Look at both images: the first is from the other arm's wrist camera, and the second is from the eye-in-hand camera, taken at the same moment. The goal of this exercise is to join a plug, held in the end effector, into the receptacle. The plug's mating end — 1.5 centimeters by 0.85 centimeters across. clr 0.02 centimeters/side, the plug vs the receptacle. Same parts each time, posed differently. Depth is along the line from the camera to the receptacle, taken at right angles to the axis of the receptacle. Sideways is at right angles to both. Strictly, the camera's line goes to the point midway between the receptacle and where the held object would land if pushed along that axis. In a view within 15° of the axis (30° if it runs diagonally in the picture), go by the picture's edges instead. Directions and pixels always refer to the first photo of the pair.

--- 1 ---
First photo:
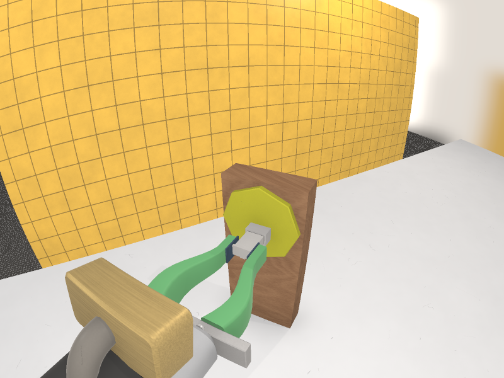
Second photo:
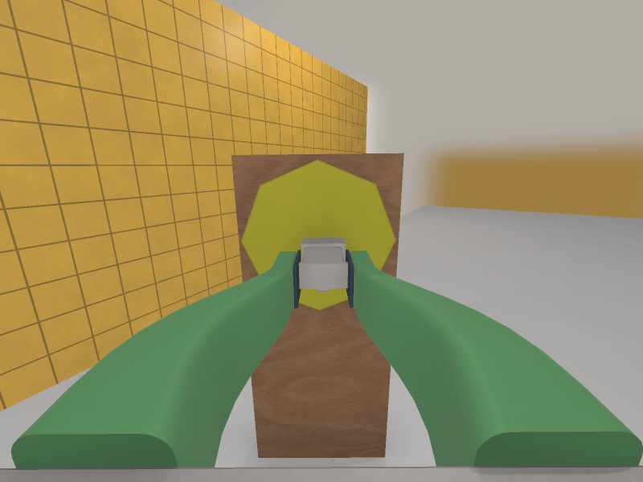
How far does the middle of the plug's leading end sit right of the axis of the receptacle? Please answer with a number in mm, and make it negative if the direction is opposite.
0.0
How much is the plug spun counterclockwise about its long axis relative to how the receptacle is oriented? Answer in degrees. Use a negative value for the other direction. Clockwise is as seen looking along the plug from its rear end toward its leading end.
0
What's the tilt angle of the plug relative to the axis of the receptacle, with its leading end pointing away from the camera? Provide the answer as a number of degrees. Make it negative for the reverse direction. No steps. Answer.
0

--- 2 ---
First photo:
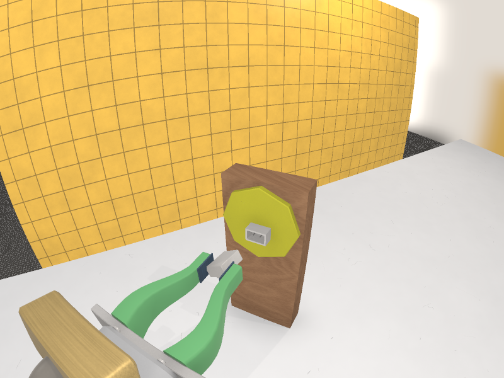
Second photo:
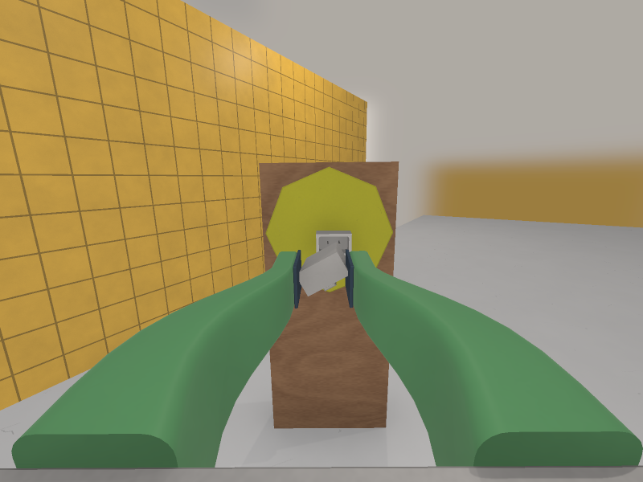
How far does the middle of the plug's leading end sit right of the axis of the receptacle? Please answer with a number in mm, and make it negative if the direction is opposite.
-4.0
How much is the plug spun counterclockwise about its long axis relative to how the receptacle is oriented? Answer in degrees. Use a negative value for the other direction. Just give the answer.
29

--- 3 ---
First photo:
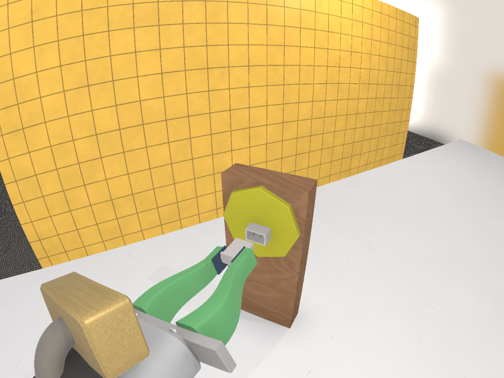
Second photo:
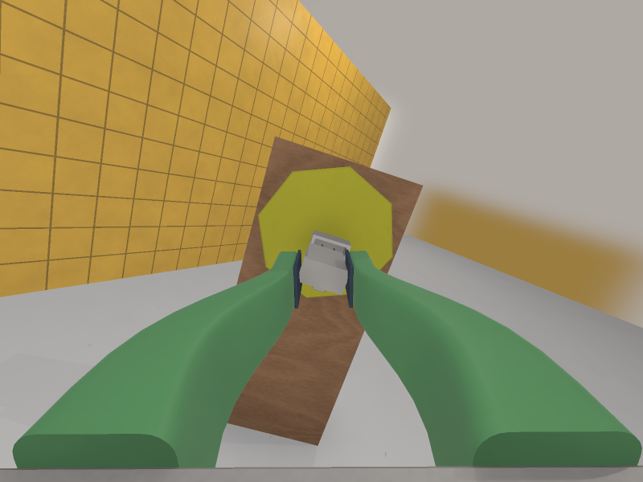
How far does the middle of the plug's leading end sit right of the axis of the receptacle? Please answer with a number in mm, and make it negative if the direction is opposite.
-2.7
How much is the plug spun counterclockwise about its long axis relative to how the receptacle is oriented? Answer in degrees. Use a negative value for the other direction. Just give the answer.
-1
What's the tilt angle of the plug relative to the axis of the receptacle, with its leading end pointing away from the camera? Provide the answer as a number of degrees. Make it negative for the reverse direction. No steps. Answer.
0

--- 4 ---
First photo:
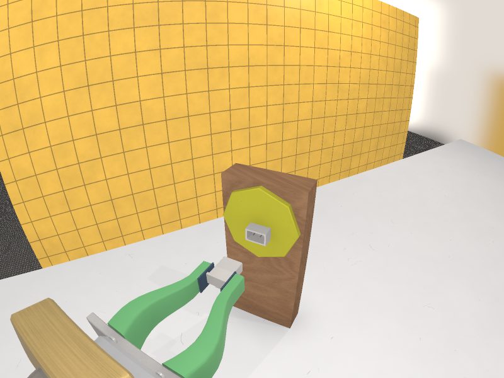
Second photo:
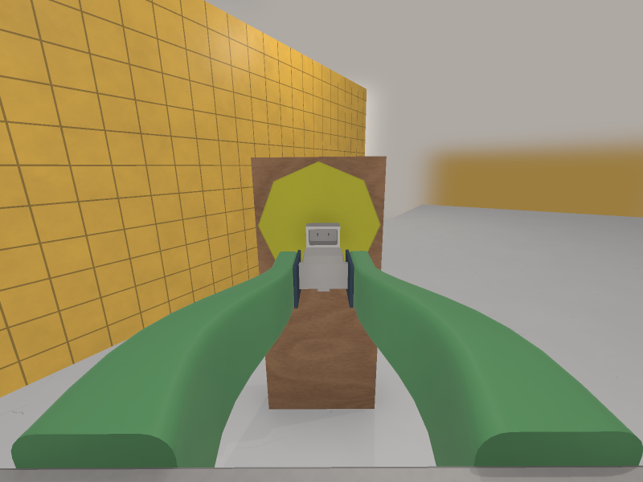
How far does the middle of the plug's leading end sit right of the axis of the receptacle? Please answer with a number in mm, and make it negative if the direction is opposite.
0.0
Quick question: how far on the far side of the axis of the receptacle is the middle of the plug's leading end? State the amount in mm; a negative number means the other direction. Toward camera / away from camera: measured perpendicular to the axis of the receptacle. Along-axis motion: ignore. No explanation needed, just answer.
0.0
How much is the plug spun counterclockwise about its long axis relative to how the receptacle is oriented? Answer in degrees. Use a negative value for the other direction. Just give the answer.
0
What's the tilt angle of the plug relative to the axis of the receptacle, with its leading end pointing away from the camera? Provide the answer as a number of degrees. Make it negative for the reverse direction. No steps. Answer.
0

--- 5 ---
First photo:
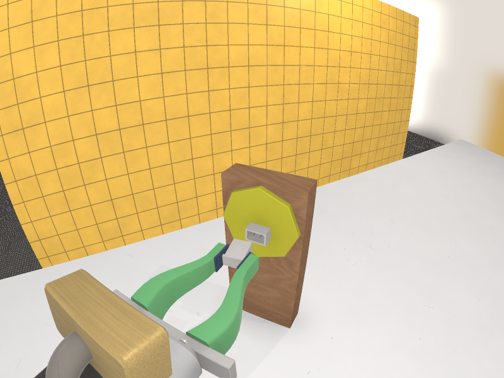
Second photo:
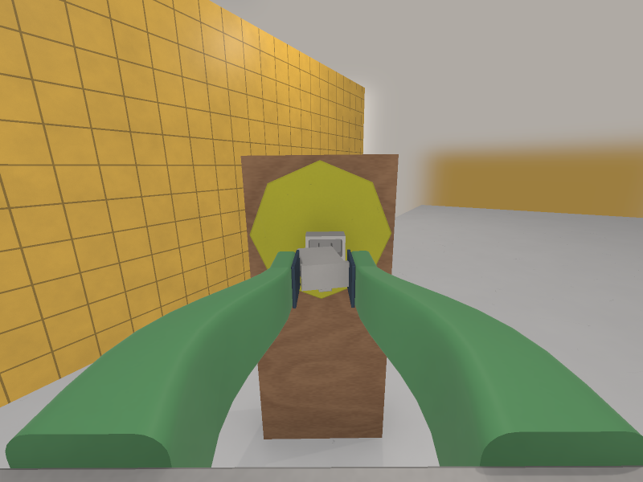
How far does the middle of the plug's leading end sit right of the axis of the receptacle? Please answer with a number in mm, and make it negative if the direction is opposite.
-3.9
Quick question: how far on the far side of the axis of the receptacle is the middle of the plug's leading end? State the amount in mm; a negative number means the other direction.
2.3
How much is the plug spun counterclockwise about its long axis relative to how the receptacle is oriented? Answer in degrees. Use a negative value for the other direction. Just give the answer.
0
